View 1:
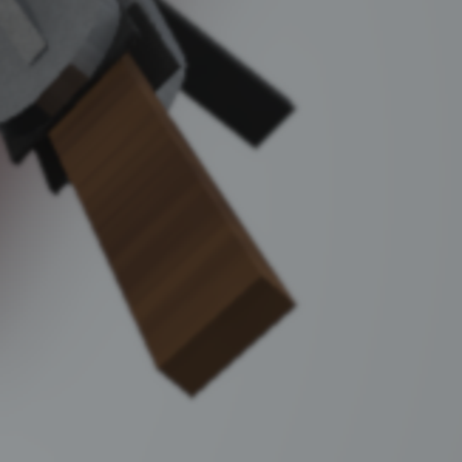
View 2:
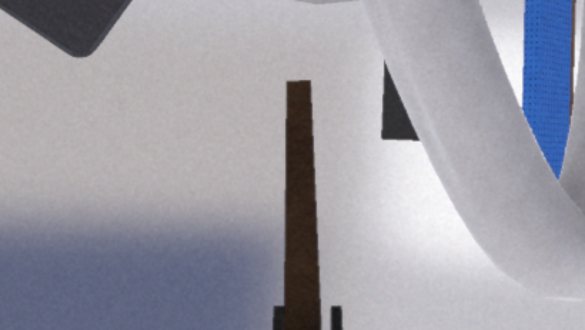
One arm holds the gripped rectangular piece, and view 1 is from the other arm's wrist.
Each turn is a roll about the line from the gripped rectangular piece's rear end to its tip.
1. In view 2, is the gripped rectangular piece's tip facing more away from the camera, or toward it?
away
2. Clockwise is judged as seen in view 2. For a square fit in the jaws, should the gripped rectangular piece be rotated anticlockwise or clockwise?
clockwise
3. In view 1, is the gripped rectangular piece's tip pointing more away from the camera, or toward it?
toward
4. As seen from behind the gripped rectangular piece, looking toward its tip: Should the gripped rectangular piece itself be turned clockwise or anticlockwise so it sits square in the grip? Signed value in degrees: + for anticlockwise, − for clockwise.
-2.5
